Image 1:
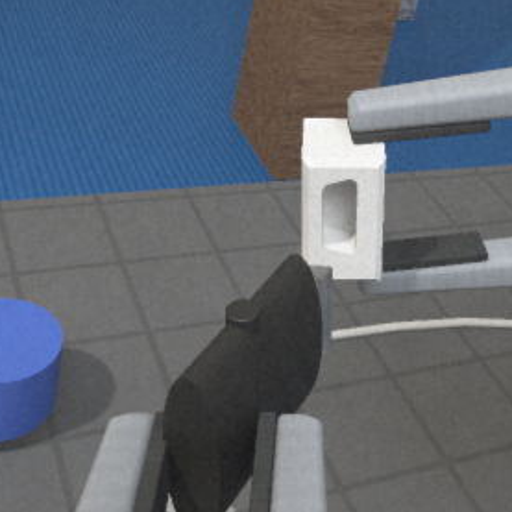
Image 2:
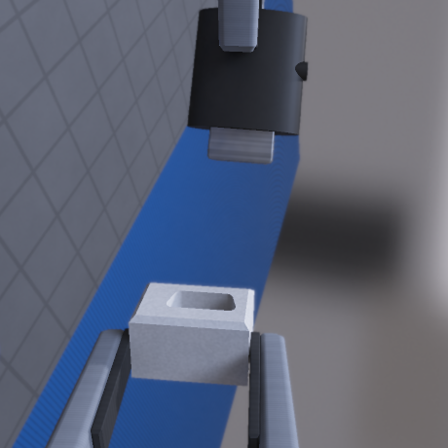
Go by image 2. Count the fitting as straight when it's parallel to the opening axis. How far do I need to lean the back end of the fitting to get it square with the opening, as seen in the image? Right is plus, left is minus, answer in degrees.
-5°
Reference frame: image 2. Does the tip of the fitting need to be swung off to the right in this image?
Yes.
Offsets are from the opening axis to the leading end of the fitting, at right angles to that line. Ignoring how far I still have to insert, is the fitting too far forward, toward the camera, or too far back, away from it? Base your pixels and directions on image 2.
It's too far back.
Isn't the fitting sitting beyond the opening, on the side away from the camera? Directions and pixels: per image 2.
Yes
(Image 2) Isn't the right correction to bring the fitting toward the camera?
Yes
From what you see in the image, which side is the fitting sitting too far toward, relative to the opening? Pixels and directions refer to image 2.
The right
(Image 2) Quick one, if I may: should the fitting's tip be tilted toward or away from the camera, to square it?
Away
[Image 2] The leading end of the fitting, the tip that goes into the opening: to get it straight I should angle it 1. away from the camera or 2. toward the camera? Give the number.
1
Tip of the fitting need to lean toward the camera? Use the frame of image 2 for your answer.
No
